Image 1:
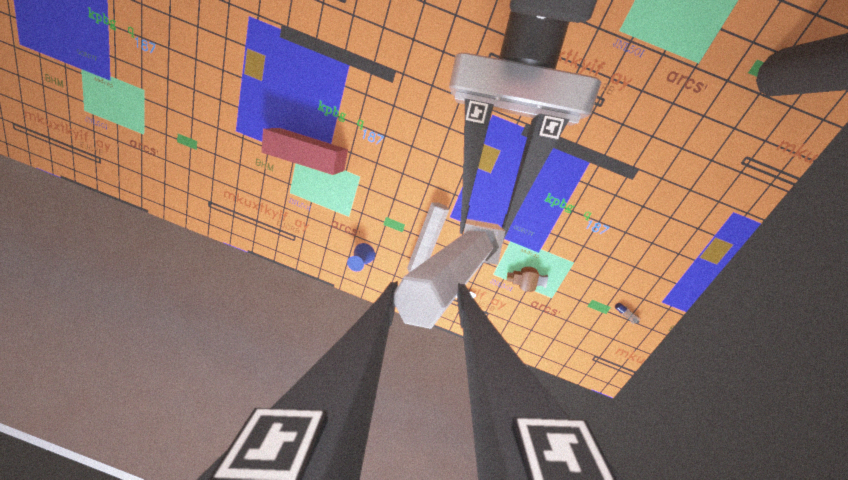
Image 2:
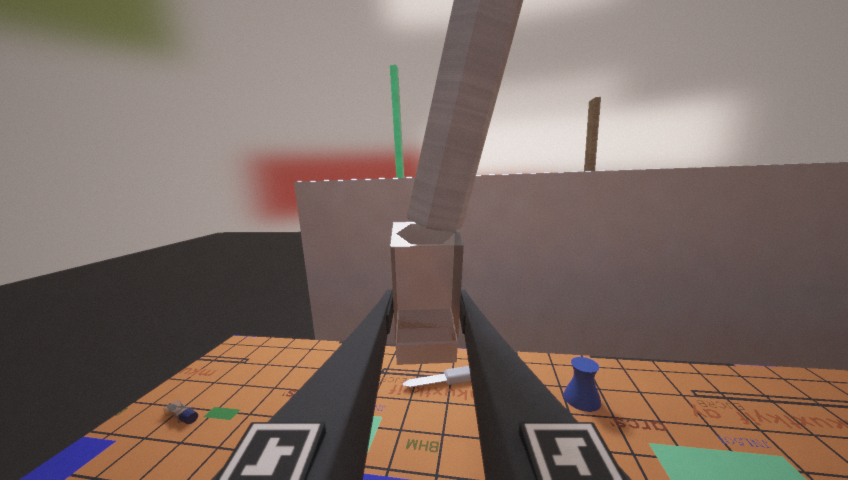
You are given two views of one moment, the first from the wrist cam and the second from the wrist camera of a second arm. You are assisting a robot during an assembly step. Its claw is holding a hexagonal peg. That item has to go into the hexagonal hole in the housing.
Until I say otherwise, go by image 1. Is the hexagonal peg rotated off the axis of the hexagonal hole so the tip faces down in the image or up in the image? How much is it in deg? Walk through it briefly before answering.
Tip at (476, 245)
50 mm back along its center line: (459, 261)
If it were straight, that would be at (477, 255)
The difference has a component of 6.8 px down in the image
At about 1.4 px/mm, that's 6.8 / 1.4 = 4.9 mm
Its tail end leans asin(4.9 / 50) = 6° that way, so its tip points up in the image
Answer: 6 degrees up

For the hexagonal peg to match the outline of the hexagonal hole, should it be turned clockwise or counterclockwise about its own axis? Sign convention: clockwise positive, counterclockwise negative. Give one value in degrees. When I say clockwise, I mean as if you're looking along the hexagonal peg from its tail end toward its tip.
8

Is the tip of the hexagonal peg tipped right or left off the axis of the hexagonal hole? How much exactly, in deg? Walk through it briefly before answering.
Tip at (476, 245)
50 mm back along its center line: (459, 261)
If it were straight, that would be at (477, 255)
The difference has a component of 17.9 px left
At about 1.44 px/mm, that's 17.9 / 1.44 = 12.4 mm
Its tail end leans asin(12.4 / 50) = 14° that way, so its tip points right
Answer: 14 degrees right

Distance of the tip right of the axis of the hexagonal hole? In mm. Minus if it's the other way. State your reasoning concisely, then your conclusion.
Tip at (476, 245), hexagonal hole at (481, 244)
Gap along the axis ≈ 4.2 mm
Pushed straight in, it lands at (476, 244)
Its miss has a component of 5.3 px left
Scale that way ≈ 1.17 px/mm
Offset = 5.3 / 1.17 = 4.5 mm
Answer: -4.5
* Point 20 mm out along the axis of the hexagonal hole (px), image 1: (482, 248)
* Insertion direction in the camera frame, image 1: [0.13, -0.14, 0.98]
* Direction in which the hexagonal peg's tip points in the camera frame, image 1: [0.38, -0.22, 0.90]
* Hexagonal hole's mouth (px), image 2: (425, 232)
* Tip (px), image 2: (434, 224)
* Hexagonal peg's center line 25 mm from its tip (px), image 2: (446, 175)
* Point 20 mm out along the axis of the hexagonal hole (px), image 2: (425, 194)
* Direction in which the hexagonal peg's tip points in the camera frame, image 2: [-0.23, 0.93, 0.28]
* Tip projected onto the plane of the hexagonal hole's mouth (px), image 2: (434, 231)
